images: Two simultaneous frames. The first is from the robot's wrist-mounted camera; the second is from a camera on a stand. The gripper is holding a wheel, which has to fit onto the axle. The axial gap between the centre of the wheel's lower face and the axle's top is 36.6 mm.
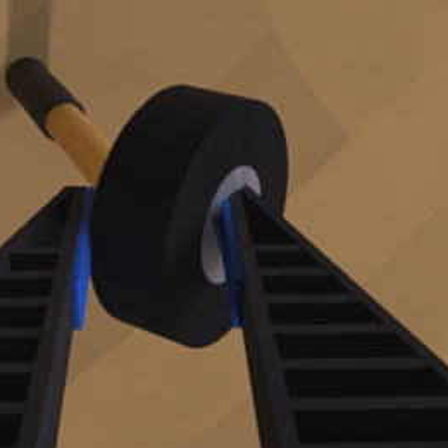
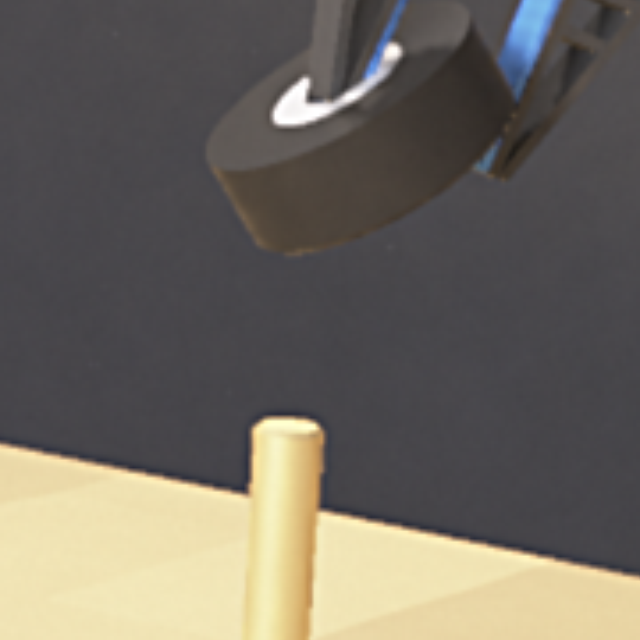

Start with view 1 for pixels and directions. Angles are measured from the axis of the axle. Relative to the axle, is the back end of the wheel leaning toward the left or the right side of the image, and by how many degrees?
Toward the right side, 35.0 degrees

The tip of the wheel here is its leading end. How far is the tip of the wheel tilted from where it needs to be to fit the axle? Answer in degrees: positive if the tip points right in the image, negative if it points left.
-35.0°

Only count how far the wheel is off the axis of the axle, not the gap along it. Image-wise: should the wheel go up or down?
Down

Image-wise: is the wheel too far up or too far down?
Too far up
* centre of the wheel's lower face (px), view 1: (158, 203)
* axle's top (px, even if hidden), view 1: (119, 184)
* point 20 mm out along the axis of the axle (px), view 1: (154, 226)
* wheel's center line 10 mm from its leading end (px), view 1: (212, 218)
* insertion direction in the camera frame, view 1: [-0.39, -0.34, 0.86]
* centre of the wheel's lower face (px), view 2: (386, 169)
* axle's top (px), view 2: (289, 425)
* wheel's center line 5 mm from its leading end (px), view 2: (368, 137)
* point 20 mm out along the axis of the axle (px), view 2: (299, 277)
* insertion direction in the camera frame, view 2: [-0.06, 1.00, 0.07]
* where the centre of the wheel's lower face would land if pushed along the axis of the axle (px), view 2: (367, 446)
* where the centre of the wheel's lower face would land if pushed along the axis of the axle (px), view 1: (90, 128)

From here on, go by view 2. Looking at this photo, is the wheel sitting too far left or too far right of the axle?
It's sitting too far right.

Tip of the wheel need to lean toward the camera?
Yes

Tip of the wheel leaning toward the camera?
No
